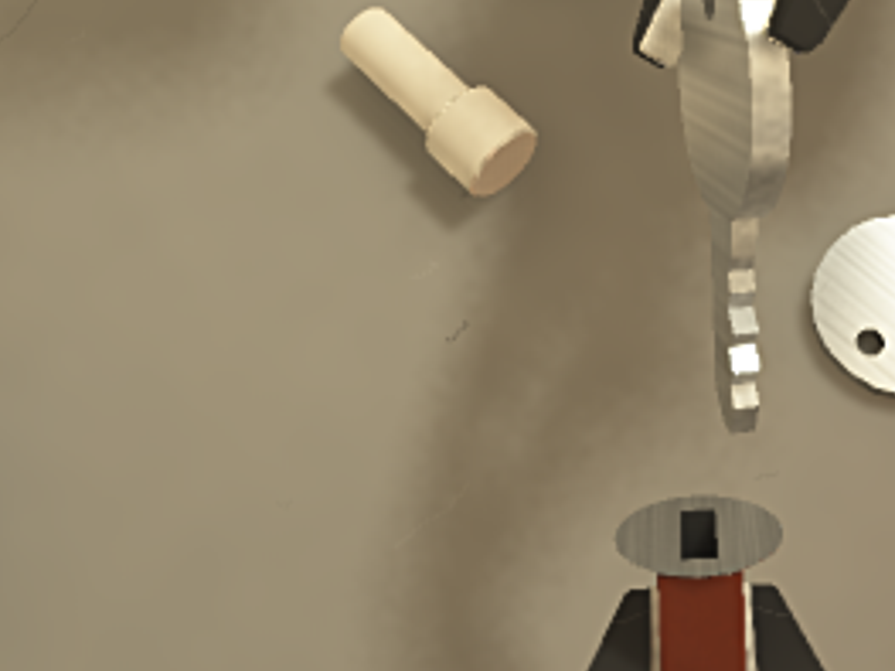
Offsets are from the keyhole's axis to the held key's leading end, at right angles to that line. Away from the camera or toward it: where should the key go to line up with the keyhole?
Toward it

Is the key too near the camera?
No

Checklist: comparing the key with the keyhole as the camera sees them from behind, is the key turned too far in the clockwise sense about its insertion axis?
No

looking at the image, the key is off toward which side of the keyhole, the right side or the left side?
the right side

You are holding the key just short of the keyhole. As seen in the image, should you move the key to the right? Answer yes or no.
No

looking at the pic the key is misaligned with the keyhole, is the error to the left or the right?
to the right
